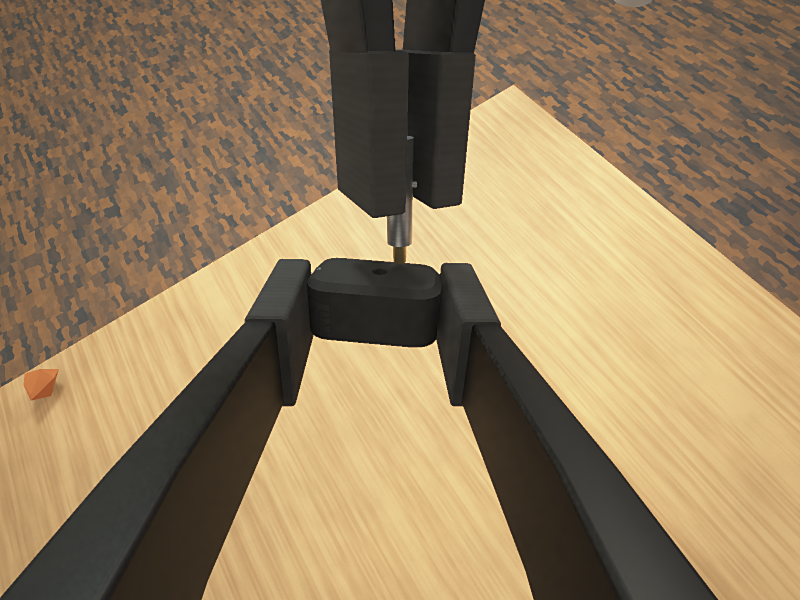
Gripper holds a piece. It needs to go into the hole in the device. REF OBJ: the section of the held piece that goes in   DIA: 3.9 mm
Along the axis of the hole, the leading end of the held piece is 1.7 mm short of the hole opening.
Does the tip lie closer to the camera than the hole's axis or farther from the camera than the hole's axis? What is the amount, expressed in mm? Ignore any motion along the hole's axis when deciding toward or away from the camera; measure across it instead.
3.9 mm farther
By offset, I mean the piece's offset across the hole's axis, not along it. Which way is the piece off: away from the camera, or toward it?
away
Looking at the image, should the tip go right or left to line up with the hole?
Left
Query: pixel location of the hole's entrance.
[379, 271]
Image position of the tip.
[399, 261]
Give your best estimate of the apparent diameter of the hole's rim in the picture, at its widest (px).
14
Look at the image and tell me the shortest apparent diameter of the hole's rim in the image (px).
6
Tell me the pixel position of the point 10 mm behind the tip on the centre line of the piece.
[399, 229]
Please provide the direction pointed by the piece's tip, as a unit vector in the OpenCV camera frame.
[0.00, 0.87, 0.50]
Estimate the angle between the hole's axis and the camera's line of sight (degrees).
65
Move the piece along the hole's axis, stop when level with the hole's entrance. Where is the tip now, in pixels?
[399, 266]
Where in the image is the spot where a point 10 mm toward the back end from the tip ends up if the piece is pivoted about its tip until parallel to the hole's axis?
[401, 229]
